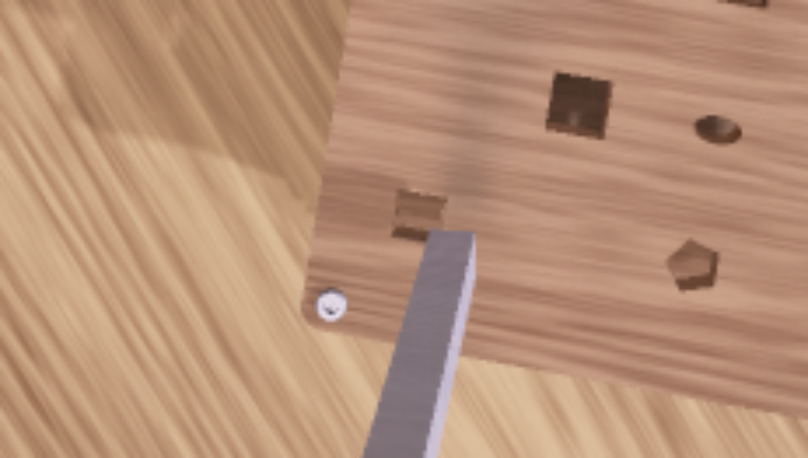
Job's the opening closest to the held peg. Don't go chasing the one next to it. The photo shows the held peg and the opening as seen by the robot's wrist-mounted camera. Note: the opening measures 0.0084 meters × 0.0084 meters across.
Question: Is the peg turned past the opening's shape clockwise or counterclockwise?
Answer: counterclockwise
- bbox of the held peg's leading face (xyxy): [430, 229, 476, 273]
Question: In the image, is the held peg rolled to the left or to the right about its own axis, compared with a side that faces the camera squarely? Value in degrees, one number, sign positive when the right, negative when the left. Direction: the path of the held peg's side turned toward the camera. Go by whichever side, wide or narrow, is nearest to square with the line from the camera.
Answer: -14
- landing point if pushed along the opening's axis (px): (456, 229)
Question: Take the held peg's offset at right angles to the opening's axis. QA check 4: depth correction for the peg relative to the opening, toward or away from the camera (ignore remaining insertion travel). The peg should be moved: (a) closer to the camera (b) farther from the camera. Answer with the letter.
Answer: a
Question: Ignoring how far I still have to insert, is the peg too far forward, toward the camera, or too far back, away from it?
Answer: It's too far back.
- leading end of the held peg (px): (453, 251)
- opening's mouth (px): (418, 217)
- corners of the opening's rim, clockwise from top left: (399, 190), (445, 198), (438, 244), (391, 236)
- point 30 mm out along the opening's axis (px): (402, 300)
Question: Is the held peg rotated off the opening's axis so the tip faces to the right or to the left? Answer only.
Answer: right
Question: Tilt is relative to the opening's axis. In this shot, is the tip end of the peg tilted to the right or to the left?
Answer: It's tilted to the right.
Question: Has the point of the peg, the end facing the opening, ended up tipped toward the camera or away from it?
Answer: Toward the camera
